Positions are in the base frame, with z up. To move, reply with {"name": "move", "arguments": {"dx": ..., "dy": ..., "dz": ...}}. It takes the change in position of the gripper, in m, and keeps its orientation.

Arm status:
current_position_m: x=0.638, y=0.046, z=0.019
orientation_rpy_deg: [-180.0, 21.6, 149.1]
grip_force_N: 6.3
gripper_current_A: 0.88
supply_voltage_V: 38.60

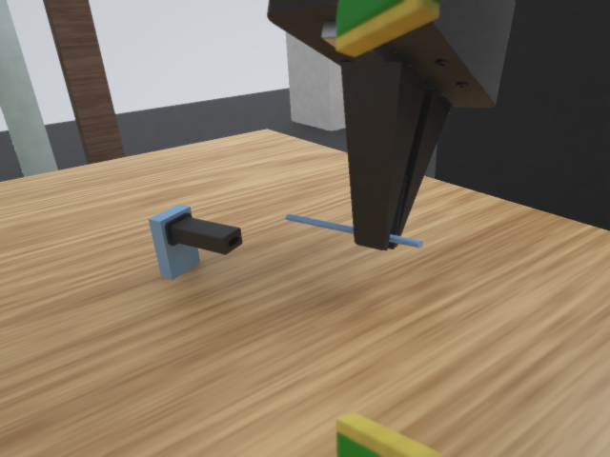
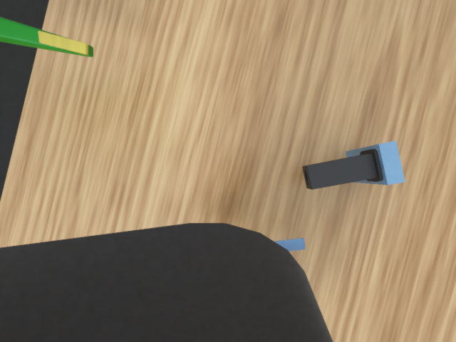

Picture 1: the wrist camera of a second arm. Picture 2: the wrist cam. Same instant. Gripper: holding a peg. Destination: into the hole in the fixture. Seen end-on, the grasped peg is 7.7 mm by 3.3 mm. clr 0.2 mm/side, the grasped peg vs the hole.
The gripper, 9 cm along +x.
{"name": "move", "arguments": {"dx": 0.090, "dy": 0.000, "dz": 0.000}}
